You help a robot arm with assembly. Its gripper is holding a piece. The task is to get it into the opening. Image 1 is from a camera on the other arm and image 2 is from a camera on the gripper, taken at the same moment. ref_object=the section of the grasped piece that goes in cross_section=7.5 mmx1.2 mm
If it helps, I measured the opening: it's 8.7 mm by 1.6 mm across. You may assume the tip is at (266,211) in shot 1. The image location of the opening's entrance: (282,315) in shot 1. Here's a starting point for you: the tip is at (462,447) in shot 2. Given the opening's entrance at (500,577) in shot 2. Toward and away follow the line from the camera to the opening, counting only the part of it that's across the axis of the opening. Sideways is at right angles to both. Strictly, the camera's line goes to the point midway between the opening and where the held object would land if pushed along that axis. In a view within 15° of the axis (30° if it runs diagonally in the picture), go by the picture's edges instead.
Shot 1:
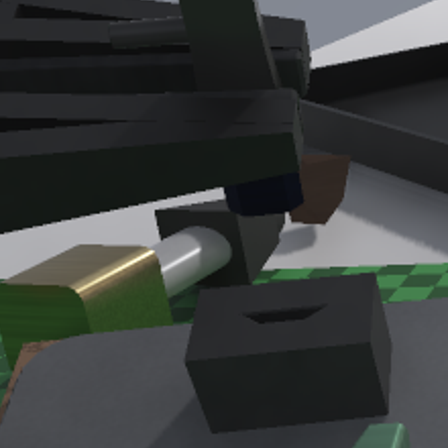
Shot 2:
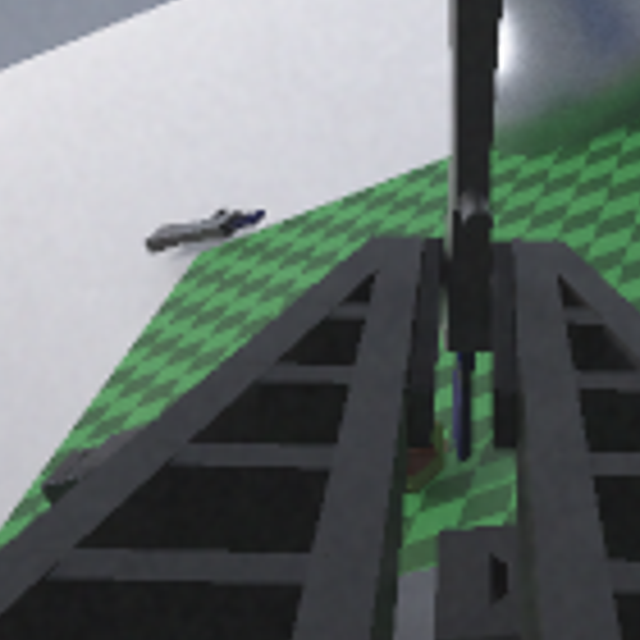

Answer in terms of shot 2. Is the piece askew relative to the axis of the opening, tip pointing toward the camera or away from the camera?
Toward
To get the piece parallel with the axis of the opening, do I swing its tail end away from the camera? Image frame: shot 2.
No
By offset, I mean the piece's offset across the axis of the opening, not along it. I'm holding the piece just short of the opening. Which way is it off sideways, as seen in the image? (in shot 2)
Left.
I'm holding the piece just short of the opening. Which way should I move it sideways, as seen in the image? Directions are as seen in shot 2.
Right.
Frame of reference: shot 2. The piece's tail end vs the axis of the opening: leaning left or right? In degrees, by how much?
6° right
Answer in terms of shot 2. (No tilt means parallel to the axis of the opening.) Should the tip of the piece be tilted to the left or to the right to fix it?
The tip should be tilted to the right.
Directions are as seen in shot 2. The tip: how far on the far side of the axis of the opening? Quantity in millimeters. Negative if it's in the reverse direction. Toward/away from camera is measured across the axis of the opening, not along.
+1.0
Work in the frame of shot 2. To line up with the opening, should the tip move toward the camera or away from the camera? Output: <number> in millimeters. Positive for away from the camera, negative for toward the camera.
-1.0
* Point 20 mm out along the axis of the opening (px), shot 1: (235,158)
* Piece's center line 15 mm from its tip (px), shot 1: (239,92)
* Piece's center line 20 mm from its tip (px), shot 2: (468,219)
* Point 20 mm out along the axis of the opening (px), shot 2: (481,361)
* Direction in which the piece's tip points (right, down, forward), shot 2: [-0.03, 0.98, 0.18]
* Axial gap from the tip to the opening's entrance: 11.9 mm
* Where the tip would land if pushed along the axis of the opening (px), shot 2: (474,574)
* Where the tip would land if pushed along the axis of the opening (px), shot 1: (292,300)
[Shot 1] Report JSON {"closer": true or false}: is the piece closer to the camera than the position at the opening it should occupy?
{"closer": false}
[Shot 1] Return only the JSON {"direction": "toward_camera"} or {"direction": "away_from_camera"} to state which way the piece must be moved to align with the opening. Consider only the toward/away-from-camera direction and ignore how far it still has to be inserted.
{"direction": "toward_camera"}
